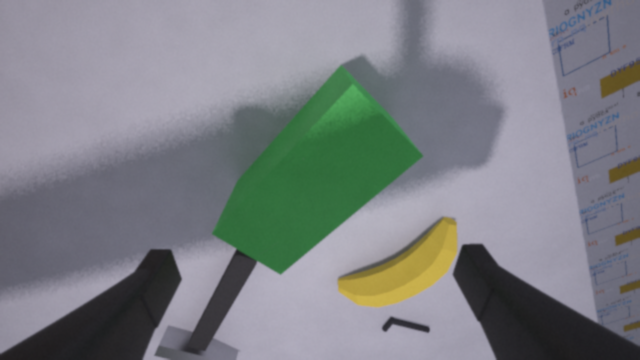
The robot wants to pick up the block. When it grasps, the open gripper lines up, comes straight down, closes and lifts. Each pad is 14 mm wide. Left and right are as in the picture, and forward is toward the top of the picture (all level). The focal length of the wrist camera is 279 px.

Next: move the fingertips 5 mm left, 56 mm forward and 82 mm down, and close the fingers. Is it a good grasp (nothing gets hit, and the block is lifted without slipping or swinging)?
No

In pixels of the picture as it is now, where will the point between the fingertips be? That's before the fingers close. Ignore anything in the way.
(307, 76)
